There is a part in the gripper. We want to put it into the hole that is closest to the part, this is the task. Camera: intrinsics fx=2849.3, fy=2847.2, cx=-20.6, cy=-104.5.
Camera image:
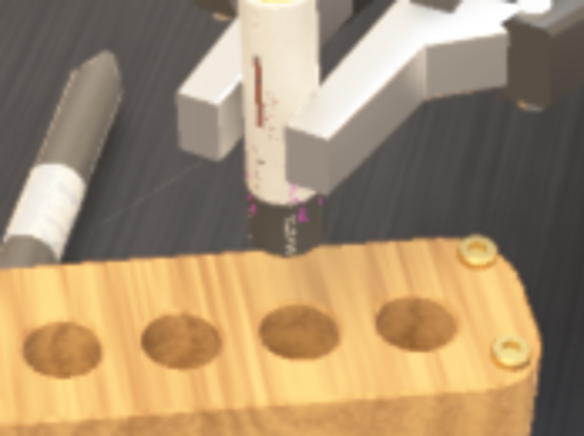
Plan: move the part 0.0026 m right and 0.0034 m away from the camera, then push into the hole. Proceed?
No. Tilt the part's top 5° right and 3° towards the camera, pivoting on its bottom. Then make that move, and push it straight in.

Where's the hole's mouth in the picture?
[298, 329]

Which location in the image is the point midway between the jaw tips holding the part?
[251, 143]

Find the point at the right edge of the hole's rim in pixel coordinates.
[339, 332]

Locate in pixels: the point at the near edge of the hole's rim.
[297, 357]

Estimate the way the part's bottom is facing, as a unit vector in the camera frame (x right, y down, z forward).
[0.09, 0.84, 0.53]

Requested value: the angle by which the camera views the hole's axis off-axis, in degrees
46°

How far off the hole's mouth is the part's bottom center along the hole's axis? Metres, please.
0.0213 m

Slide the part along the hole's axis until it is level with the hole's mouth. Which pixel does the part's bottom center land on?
[279, 343]

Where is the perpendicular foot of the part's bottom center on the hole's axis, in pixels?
[306, 221]
